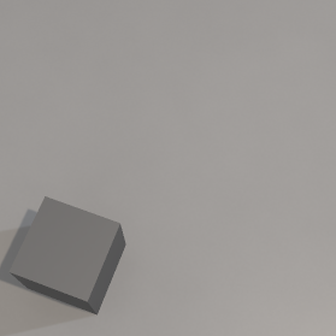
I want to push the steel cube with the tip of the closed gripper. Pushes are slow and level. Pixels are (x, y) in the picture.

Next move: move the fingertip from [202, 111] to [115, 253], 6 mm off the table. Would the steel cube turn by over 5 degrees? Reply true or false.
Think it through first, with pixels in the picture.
In the picture, it goes mostly down.
The center of mass is at [71, 257]. Projected to the push's height, it's at [74, 261].
The push's line passes right of the center of mass.
Pushing down, right of the center of mass, turns it clockwise.
Answer: true
